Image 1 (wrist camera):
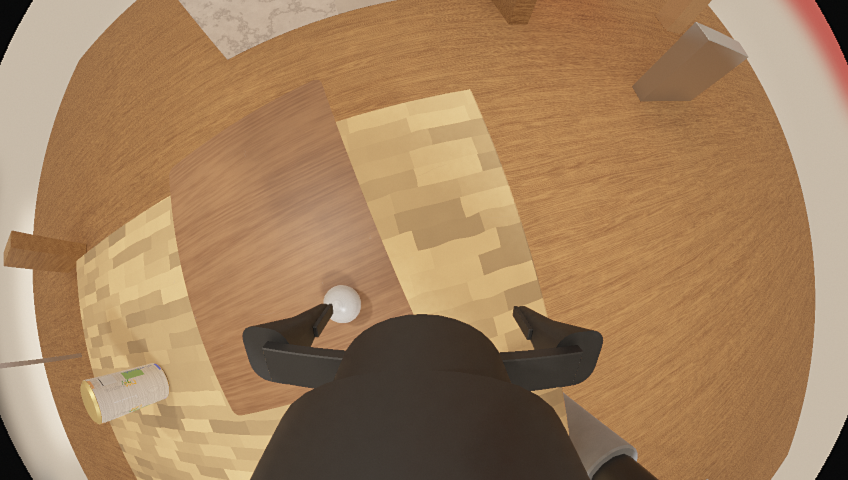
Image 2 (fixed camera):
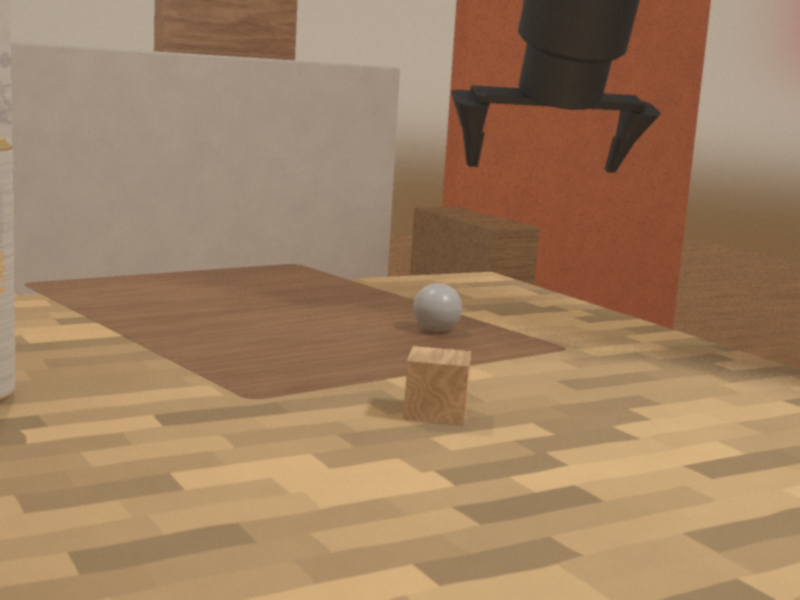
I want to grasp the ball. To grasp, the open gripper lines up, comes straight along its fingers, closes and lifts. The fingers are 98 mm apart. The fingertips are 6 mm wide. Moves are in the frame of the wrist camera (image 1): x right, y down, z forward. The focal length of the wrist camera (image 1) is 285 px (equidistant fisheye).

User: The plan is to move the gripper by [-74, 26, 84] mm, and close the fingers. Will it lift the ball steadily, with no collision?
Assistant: No.
